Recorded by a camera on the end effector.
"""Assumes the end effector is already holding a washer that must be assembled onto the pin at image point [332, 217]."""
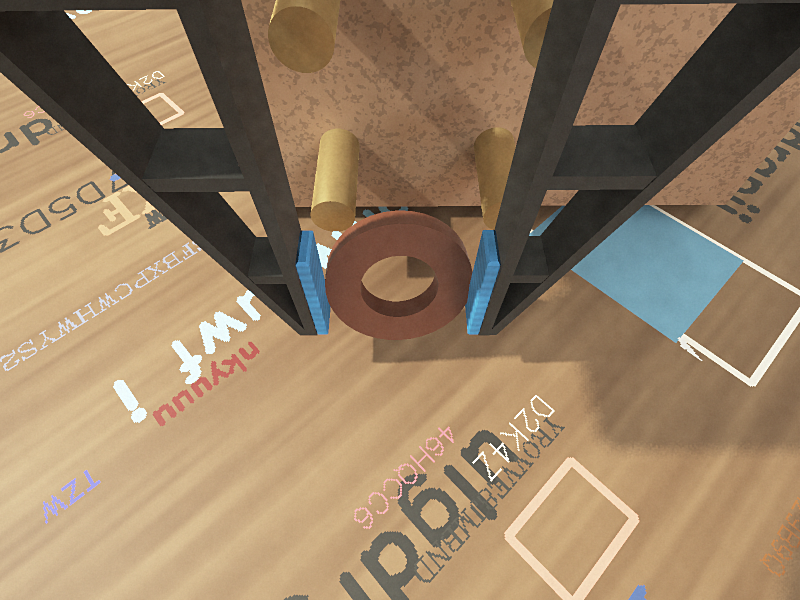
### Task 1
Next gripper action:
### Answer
Tilt the washer's back end 18° farther from the camera, pivoting on its leading end. Shift the washer 13.6 mm left. Then guide it straight on.
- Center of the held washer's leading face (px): (397, 272)
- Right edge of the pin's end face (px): (355, 218)
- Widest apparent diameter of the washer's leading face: 142 px
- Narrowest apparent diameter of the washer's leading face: 113 px
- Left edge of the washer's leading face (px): (326, 270)
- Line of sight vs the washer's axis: 37°
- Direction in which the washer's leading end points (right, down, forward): [-0.05, -0.66, 0.75]
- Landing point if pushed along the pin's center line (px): (397, 227)
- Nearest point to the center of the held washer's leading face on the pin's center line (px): (328, 263)
